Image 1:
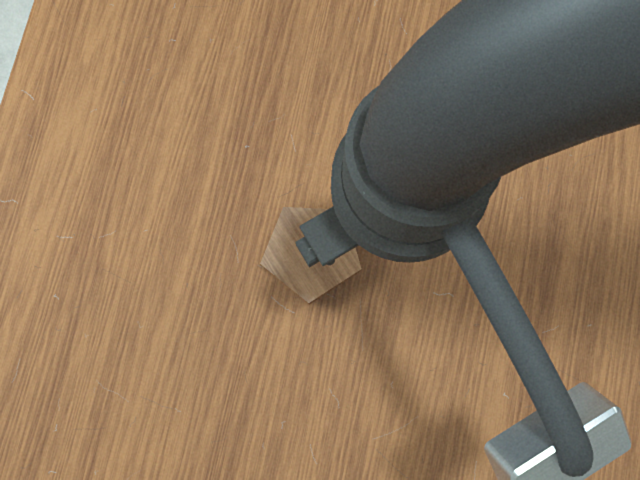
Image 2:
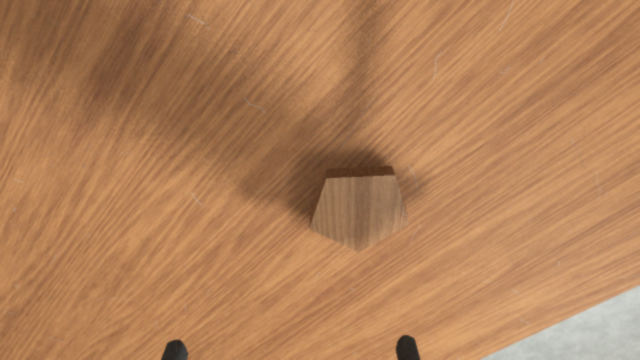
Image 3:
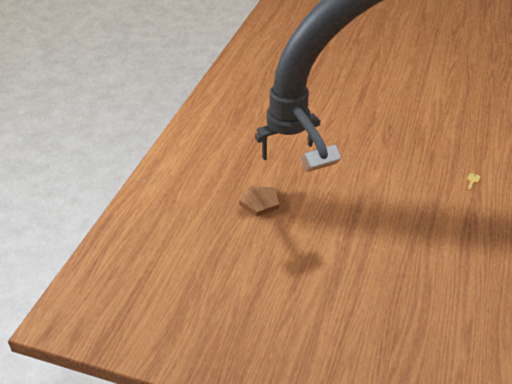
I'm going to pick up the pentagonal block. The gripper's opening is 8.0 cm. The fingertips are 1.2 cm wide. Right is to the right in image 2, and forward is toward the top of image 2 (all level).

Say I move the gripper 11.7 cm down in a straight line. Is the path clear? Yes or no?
No
